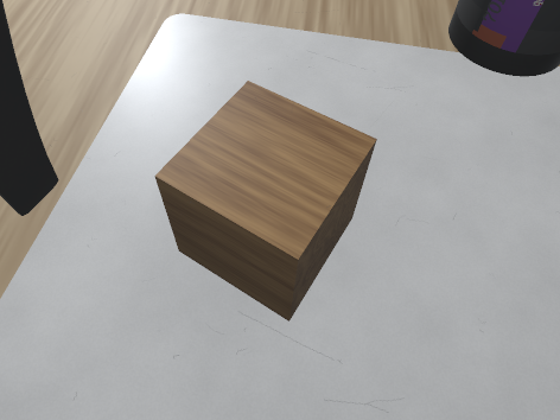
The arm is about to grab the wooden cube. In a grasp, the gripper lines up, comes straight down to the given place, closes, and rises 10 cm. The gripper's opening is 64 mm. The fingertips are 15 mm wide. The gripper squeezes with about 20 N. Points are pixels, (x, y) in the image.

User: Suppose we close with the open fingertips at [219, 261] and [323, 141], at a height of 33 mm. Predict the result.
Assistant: It's held firmly, and lifts cleanly.
